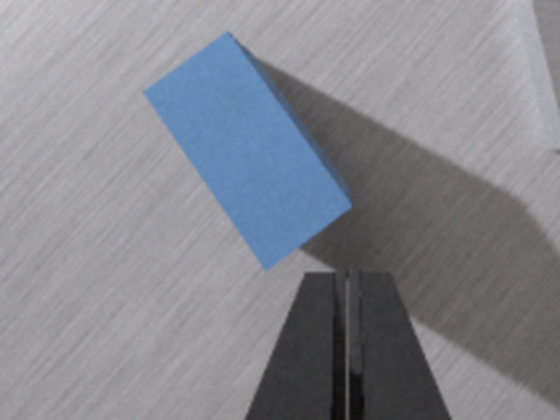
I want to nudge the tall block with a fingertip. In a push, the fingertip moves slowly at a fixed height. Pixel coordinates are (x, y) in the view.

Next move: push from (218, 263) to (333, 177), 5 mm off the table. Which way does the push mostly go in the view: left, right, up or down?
right

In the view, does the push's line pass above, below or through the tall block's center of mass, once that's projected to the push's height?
Below it

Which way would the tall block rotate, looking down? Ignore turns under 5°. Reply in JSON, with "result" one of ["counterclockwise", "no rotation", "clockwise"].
{"result": "counterclockwise"}
